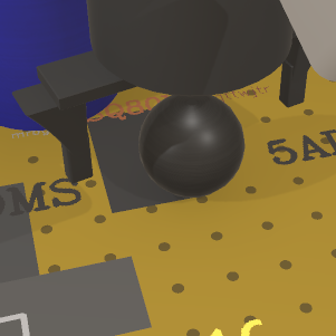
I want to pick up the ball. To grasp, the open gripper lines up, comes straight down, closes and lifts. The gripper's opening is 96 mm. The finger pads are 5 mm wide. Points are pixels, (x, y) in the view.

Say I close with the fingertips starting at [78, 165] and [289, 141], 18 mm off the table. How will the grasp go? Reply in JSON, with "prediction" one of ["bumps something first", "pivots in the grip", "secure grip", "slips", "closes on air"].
{"prediction": "secure grip"}
